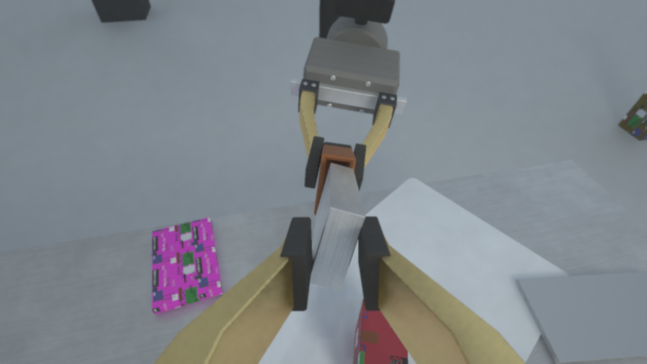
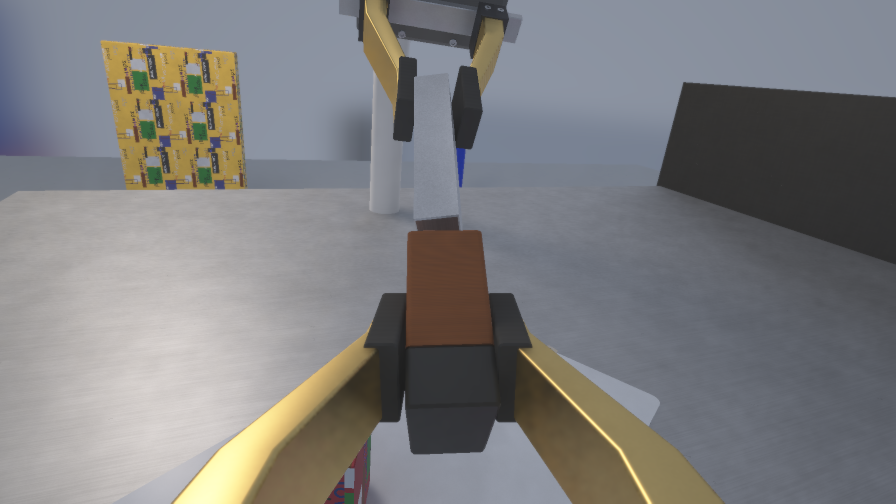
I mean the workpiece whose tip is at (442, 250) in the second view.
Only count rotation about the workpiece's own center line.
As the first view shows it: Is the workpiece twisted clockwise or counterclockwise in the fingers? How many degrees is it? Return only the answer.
Clockwise, 17°
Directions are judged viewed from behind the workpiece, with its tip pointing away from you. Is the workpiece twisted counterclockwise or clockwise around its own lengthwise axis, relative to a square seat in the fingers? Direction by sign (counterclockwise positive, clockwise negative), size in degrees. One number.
-17
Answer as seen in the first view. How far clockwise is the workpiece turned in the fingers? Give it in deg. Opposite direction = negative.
17
